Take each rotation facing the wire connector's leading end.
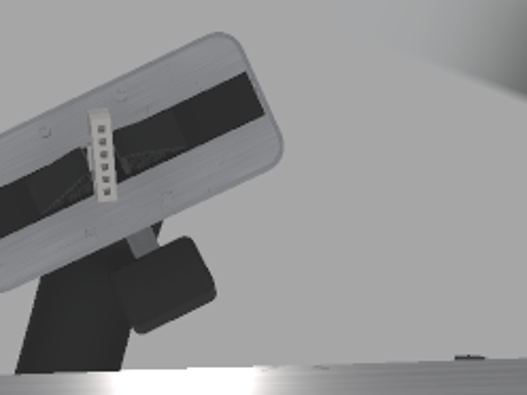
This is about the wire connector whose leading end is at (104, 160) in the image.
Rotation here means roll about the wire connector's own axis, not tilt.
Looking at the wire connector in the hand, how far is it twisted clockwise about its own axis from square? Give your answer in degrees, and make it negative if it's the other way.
19.5
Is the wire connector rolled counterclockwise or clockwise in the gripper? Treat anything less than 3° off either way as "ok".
clockwise
